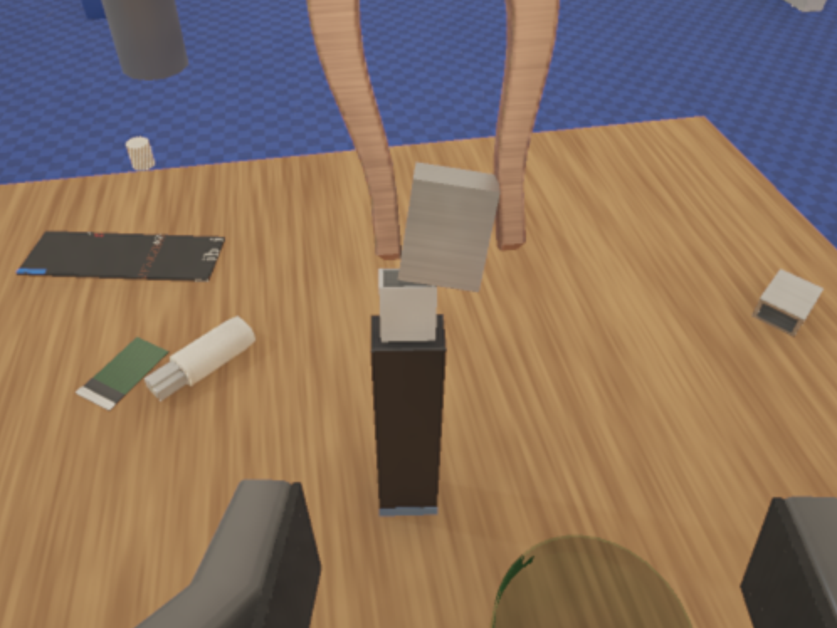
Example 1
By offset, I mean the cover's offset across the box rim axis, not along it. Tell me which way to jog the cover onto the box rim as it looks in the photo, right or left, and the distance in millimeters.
Left, 8.9 millimeters

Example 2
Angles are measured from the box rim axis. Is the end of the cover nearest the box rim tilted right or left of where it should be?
left

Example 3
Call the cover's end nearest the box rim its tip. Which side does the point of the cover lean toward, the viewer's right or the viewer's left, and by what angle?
The viewer's left, 7°

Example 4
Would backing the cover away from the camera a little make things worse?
No

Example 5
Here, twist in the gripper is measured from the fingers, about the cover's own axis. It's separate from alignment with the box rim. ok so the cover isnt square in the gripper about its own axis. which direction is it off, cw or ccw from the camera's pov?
cw

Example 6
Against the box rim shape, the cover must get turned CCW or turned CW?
CCW

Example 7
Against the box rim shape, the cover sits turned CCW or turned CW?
CW

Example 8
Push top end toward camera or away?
toward

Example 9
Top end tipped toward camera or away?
away
